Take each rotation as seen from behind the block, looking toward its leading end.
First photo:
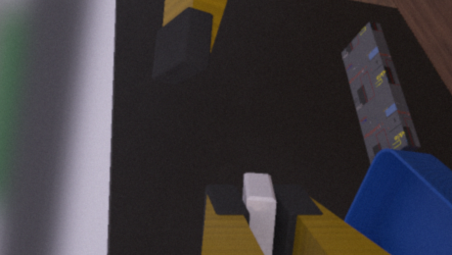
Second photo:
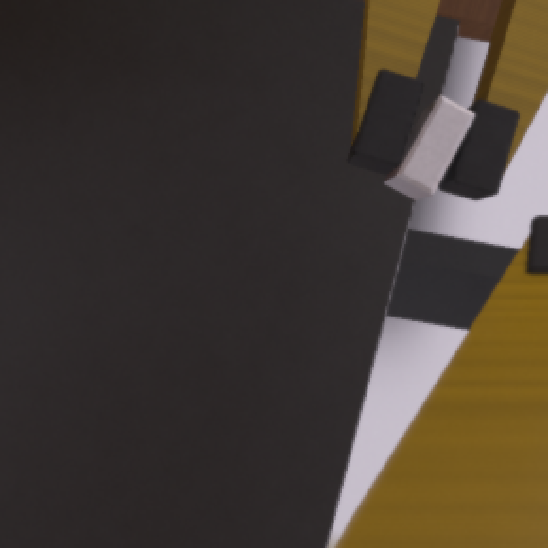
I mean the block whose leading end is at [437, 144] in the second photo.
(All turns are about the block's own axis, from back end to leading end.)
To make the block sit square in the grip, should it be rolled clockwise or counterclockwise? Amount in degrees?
12° clockwise
